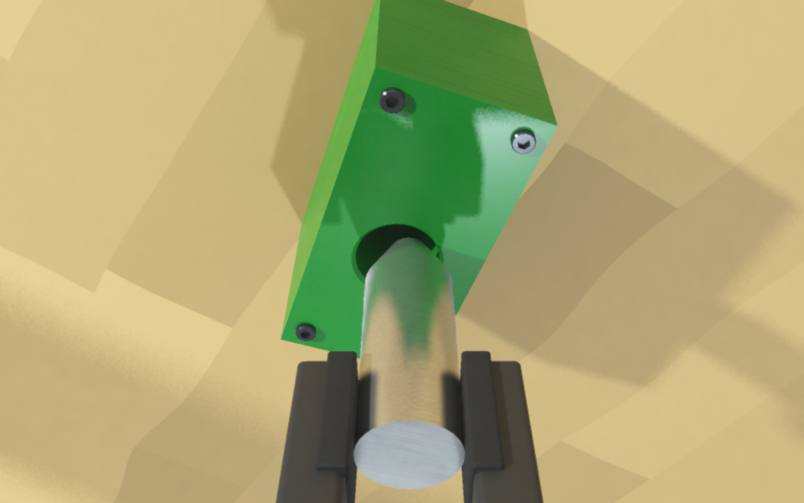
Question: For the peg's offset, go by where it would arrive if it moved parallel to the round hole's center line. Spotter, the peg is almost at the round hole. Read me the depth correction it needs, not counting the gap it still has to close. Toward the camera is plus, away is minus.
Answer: -2.7 mm
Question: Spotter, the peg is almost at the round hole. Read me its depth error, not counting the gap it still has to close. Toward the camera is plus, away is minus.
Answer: +2.7 mm
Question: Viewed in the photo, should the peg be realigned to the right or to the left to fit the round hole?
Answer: Left
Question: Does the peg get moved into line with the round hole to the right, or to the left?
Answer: left
